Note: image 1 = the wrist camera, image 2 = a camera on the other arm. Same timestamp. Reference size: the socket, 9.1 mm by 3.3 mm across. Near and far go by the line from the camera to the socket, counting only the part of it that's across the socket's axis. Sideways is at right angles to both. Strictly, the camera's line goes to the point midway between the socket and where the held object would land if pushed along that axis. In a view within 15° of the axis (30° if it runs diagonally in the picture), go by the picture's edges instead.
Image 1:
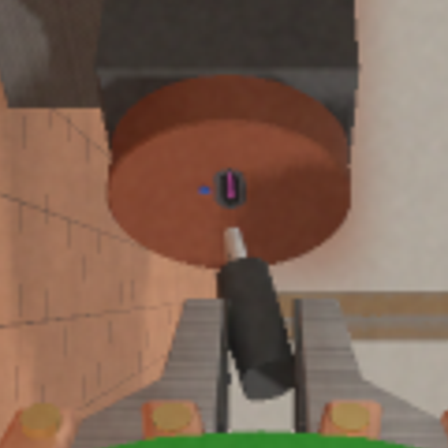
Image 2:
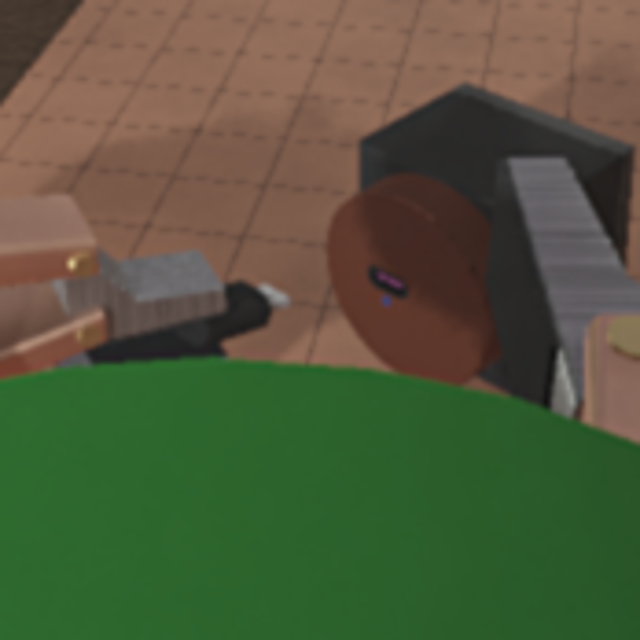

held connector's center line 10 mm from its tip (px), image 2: (242, 306)
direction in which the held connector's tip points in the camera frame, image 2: [0.73, -0.08, 0.68]
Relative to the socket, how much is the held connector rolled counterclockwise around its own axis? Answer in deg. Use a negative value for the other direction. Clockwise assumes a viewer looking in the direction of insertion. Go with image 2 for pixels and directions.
0
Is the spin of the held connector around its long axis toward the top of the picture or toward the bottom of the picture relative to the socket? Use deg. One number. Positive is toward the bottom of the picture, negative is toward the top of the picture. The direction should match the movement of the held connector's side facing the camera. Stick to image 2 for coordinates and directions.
0
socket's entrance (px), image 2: (387, 282)
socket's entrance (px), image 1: (229, 189)
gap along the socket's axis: 20.2 mm
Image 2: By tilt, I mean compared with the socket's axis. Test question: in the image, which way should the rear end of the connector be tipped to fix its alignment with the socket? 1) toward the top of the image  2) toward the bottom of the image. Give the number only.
2
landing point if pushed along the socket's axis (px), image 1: (234, 142)
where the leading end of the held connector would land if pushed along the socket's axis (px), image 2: (342, 255)
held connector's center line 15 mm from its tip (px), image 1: (253, 323)
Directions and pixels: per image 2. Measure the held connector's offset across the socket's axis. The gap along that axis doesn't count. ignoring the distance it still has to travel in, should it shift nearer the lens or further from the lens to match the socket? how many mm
nearer the lens, 8.1 mm
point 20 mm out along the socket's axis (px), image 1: (227, 285)
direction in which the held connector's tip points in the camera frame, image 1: [-0.23, -0.75, 0.61]
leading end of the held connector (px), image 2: (276, 295)
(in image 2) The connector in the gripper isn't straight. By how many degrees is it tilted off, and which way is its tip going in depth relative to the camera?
9°, tip away from the camera
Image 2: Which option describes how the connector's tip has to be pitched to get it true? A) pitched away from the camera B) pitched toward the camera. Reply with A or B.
B
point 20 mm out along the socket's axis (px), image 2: (322, 324)
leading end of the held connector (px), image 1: (231, 242)
